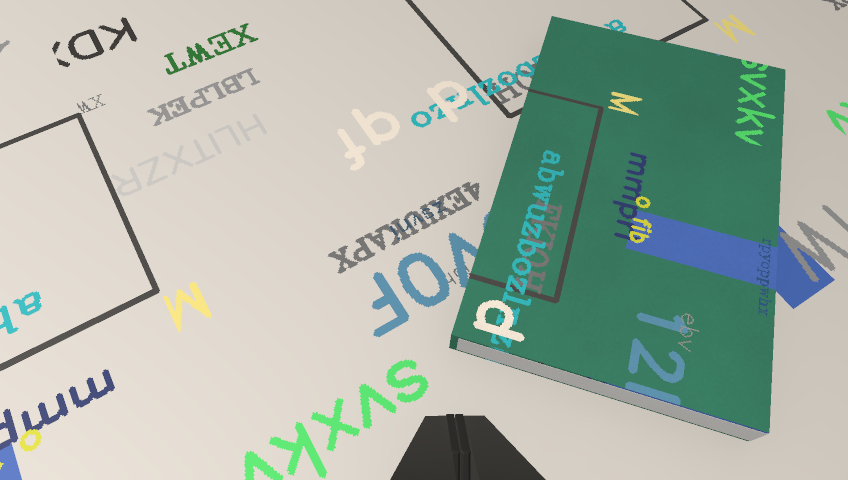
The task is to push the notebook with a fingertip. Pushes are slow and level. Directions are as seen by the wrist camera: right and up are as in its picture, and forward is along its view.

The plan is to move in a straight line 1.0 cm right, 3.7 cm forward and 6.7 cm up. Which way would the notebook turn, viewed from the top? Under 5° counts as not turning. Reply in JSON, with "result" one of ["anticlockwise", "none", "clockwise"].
{"result": "clockwise"}

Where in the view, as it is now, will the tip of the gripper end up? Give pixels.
[481, 178]

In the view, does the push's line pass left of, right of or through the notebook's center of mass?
Left of it

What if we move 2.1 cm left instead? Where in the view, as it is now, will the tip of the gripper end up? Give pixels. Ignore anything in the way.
[370, 428]
